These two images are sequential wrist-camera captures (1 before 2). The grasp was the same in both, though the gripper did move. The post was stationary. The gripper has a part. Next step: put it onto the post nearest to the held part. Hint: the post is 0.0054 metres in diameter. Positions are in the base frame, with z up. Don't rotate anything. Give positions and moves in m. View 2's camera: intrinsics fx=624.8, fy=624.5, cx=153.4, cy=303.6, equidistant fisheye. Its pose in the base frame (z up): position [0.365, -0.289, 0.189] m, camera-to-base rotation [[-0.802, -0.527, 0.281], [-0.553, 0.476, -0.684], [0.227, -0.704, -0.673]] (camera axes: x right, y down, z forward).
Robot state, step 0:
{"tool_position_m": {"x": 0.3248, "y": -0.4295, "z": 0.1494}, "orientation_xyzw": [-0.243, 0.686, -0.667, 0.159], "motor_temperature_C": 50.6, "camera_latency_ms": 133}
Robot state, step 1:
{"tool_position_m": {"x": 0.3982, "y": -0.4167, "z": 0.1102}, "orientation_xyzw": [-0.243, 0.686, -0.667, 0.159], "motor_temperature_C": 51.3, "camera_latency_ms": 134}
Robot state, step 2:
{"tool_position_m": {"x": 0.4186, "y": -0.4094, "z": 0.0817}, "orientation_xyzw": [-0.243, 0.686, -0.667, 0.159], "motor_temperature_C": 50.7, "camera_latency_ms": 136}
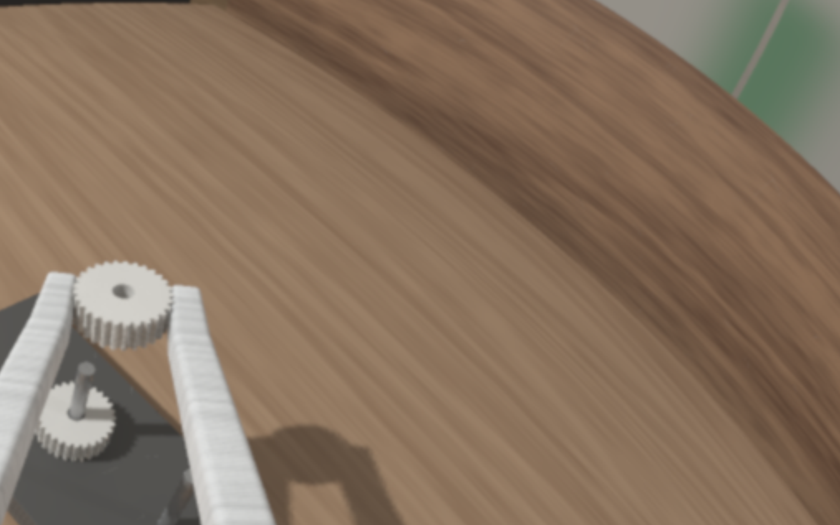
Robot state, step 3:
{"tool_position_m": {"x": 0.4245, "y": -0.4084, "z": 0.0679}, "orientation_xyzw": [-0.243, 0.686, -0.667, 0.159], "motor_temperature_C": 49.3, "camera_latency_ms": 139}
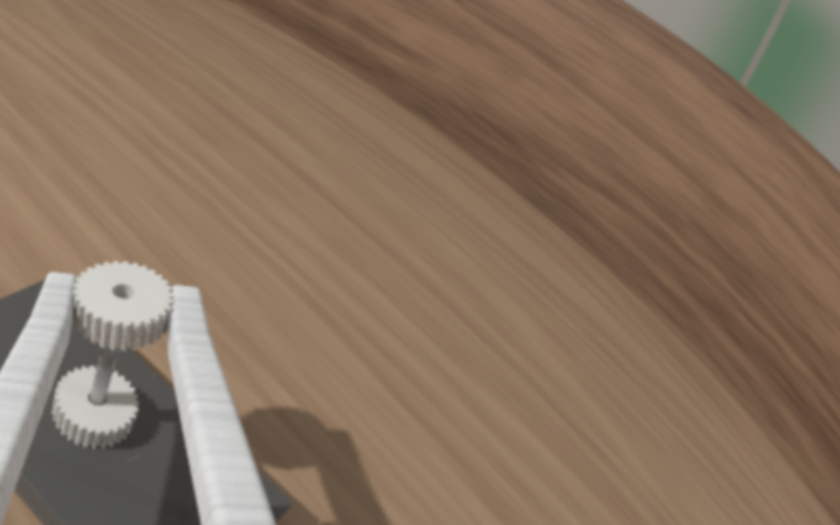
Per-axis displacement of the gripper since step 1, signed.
{"x": 0.0263, "y": 0.0083, "z": -0.0423}
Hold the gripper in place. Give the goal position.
{"x": 0.4245, "y": -0.4084, "z": 0.0679}
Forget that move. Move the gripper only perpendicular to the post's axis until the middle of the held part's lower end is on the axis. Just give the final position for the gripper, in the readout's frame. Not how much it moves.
{"x": 0.4248, "y": -0.4083, "z": 0.0679}
